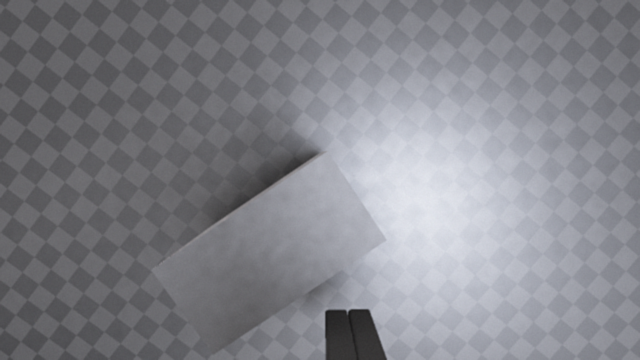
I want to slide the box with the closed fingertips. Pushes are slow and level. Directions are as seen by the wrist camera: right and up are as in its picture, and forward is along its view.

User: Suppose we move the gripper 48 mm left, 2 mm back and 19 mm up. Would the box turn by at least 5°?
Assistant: Yes
